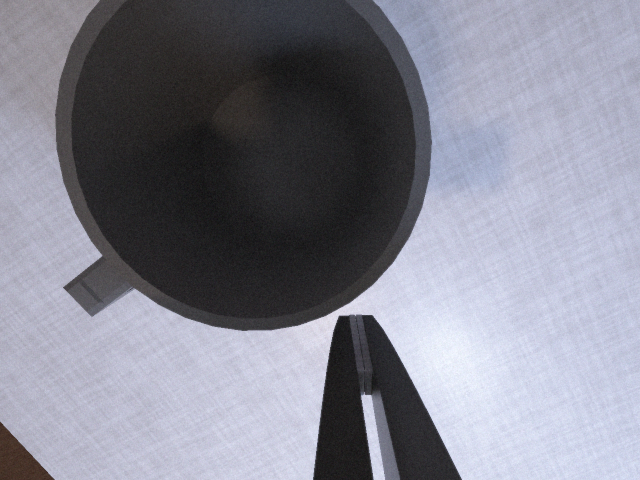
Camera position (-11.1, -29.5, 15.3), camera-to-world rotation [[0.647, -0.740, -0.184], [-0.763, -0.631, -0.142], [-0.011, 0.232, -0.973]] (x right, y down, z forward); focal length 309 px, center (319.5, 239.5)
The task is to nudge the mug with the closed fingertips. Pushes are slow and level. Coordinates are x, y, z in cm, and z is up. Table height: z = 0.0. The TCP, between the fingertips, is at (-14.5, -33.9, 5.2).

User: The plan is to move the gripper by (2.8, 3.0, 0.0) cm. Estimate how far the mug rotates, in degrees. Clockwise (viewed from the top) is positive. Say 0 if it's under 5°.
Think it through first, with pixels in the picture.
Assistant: The push goes from (355, 324) to (342, 212).
In the picture, it goes mostly up.
The center of mass is at (263, 173). Projected to the push's height, it's at (252, 174).
The push's line passes right of the center of mass.
Pushing up, right of the center of mass, turns it counterclockwise.
Answer: -16

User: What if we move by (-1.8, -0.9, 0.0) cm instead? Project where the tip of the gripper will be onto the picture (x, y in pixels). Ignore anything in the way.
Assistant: (339, 371)

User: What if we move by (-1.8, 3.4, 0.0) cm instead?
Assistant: (250, 302)
